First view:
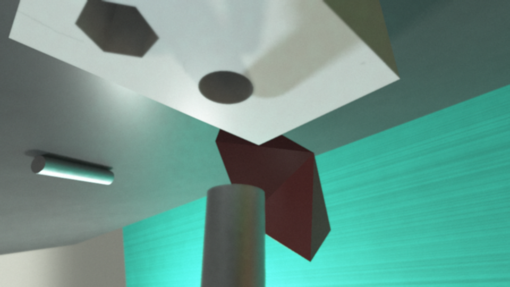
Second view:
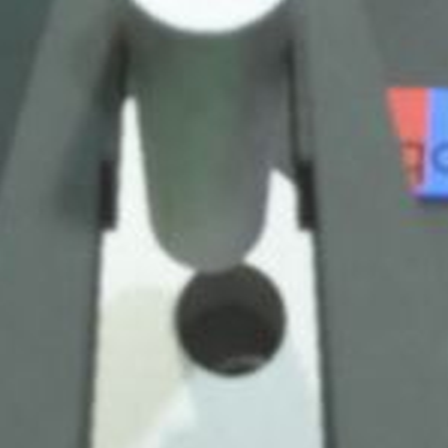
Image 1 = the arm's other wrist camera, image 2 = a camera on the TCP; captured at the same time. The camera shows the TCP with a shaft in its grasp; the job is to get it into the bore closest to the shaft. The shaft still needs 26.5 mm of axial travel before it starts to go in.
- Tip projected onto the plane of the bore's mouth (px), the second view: [207, 262]
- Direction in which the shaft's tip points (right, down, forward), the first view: [0.00, -0.89, 0.45]
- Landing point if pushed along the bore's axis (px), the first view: [238, 103]
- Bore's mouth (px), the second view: [231, 318]
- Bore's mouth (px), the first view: [225, 88]
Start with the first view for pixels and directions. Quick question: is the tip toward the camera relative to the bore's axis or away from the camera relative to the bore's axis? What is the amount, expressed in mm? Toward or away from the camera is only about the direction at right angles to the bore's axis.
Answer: Away, 7 mm
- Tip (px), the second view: [207, 210]
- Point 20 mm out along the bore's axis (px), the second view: [233, 283]
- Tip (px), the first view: [235, 193]
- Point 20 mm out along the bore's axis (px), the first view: [222, 157]
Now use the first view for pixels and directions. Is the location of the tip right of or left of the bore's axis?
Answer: Right
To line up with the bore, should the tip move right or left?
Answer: Left
